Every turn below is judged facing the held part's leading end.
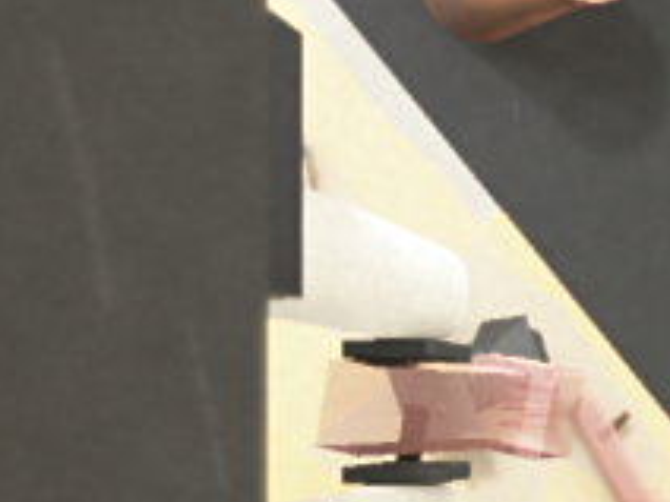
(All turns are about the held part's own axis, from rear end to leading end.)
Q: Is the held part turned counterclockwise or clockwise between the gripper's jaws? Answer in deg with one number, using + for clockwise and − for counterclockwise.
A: -12
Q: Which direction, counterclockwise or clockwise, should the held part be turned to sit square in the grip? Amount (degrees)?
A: Clockwise, 12°
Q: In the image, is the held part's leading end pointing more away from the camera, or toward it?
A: Away
